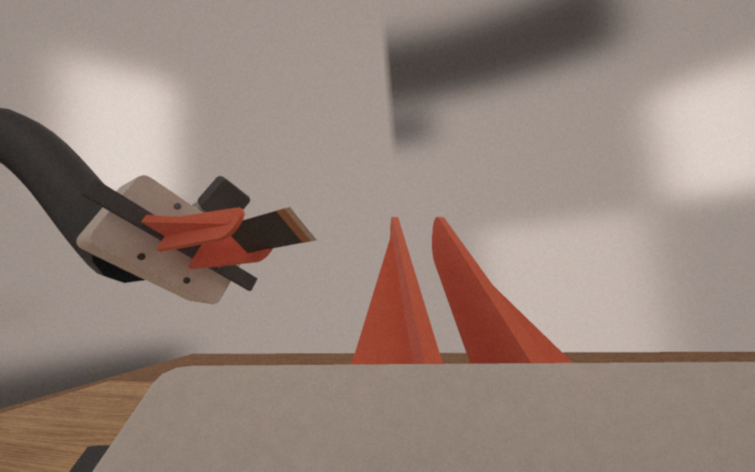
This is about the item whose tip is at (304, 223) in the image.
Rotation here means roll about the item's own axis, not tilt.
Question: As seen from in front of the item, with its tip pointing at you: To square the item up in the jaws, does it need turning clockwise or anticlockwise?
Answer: Anticlockwise
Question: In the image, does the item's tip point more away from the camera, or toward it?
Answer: Toward
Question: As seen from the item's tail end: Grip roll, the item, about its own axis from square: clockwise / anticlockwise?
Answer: Anticlockwise
